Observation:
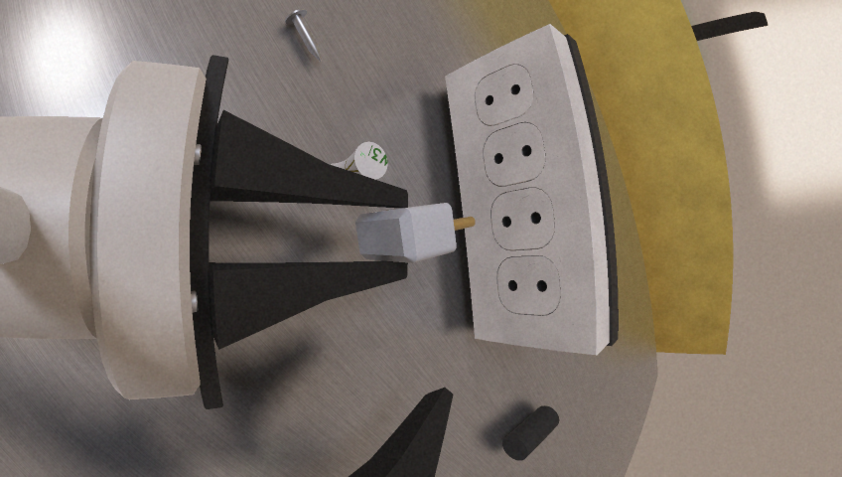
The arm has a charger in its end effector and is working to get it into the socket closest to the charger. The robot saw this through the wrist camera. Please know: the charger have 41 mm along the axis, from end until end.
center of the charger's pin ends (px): [455, 222]
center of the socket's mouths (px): [520, 219]
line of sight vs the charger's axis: 44 degrees
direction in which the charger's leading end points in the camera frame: [0.75, -0.17, 0.64]
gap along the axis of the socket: 49 mm
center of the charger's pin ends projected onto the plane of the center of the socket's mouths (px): [516, 218]

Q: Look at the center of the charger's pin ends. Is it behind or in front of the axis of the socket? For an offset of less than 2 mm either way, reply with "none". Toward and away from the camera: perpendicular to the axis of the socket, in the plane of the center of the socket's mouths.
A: behind

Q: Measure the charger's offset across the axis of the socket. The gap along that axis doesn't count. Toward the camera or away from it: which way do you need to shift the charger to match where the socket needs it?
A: Toward

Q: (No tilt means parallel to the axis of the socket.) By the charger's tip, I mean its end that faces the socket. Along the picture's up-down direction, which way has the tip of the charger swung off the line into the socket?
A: Upward

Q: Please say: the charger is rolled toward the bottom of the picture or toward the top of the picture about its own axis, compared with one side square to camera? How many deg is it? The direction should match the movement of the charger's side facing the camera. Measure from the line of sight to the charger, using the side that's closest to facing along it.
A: down, 6 degrees
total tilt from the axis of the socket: 5 degrees
